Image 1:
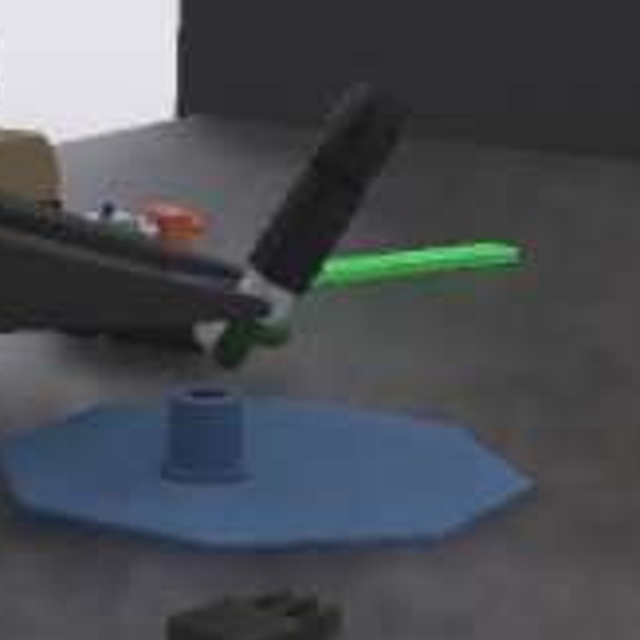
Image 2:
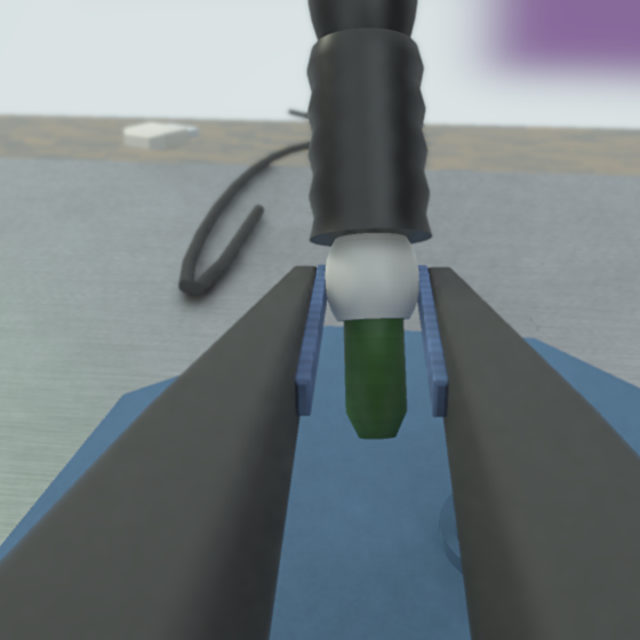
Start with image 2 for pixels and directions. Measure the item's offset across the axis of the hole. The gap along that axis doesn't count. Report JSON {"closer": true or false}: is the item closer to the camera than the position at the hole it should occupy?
{"closer": true}
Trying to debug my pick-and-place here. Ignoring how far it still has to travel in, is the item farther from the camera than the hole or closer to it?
Closer
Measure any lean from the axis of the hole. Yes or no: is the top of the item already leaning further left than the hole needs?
yes
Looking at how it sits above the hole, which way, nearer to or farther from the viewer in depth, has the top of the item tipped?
Away from the viewer
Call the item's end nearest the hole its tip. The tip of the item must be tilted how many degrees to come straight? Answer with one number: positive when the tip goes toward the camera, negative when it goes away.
-28.6°
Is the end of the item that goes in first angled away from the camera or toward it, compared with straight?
toward
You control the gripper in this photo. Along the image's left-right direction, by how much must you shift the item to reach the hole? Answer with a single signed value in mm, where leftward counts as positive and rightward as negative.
-21.1 mm
